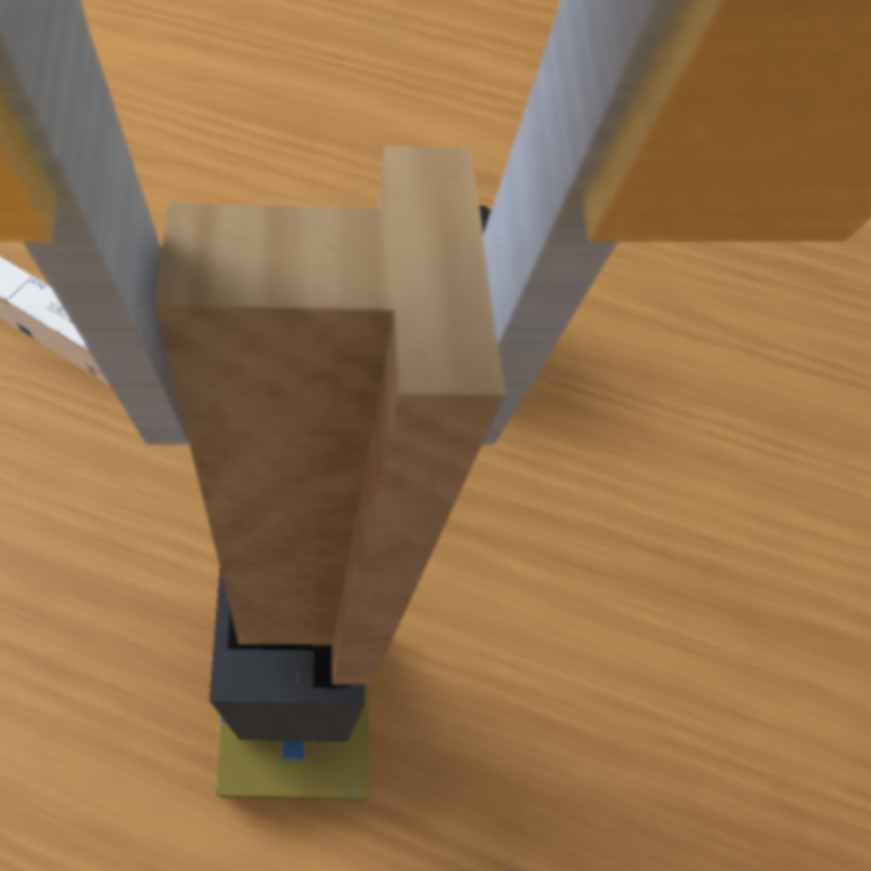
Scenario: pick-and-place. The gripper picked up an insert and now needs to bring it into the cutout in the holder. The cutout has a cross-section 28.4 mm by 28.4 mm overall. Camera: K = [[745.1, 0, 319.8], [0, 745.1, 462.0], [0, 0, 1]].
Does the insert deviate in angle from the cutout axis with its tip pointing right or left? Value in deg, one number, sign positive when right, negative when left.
-1

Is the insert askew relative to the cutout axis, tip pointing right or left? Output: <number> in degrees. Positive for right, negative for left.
-1

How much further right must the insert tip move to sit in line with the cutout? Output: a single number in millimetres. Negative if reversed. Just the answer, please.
-3.7

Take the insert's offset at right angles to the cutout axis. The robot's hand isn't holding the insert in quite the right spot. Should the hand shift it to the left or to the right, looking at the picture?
It should shift it to the left.

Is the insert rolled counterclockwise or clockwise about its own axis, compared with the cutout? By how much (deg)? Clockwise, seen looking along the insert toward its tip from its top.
Counterclockwise, 1°

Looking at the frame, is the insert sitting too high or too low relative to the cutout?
Too low

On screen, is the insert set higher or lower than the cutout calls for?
lower
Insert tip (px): (305, 617)
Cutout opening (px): (289, 624)
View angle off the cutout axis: 14°

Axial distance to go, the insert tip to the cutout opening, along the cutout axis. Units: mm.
Unclear from nearly end-on: roughly 5 to 24 mm. A look from the side would settle it.
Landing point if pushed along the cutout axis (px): (305, 630)
